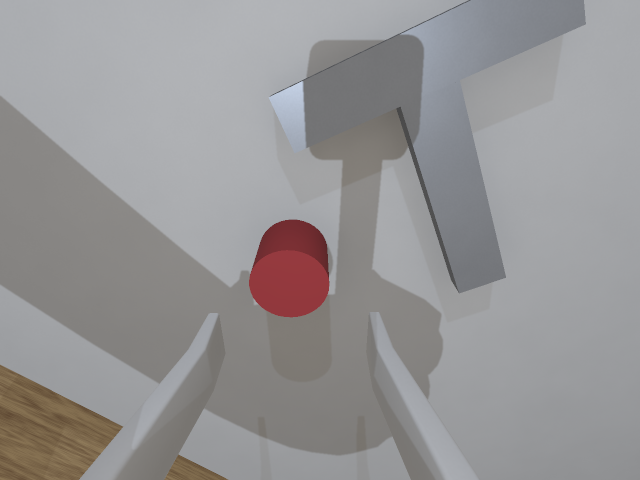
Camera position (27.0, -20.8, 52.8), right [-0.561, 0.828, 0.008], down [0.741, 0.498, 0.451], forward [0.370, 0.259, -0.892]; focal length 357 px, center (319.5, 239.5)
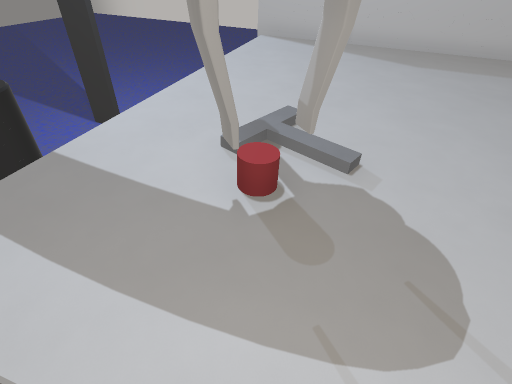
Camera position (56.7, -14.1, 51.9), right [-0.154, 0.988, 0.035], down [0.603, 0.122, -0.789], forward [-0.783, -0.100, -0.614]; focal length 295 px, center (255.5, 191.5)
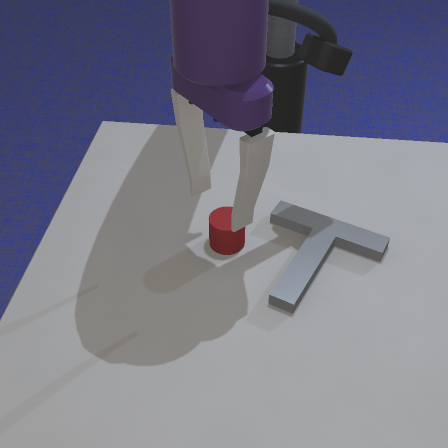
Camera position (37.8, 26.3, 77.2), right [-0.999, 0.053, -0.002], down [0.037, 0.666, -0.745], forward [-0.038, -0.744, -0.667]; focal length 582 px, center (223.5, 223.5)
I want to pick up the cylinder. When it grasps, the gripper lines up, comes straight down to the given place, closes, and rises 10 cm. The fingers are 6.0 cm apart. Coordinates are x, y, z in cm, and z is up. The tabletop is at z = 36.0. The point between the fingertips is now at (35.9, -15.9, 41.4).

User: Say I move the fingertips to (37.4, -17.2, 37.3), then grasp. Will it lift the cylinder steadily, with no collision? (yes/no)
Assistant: no
